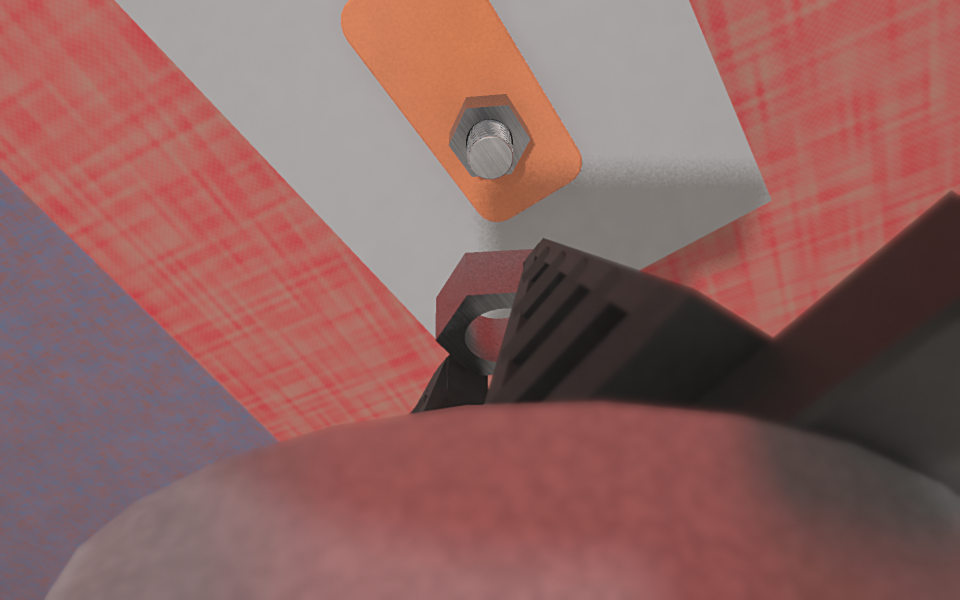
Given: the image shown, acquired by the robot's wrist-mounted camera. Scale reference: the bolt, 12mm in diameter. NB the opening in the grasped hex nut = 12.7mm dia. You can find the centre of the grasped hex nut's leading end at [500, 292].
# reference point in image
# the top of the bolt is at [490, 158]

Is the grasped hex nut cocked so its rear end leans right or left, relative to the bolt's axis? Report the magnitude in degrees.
Right, 1°

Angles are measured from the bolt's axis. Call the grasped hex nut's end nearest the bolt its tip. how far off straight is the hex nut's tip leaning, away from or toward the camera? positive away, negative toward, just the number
-8°

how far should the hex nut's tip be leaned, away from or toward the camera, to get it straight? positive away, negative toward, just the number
+8°

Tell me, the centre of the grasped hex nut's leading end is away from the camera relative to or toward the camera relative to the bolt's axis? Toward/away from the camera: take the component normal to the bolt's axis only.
Away

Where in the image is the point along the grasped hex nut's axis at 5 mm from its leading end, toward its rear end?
[502, 313]

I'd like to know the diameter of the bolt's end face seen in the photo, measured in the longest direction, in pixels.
45 px

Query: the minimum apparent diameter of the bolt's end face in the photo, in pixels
43 px

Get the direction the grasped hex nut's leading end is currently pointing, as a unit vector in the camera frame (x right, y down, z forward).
[-0.04, -0.69, 0.72]

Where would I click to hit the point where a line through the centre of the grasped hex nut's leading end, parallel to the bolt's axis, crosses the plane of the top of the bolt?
[489, 161]

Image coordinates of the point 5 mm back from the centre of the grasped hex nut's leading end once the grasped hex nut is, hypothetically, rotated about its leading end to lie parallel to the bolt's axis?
[501, 310]
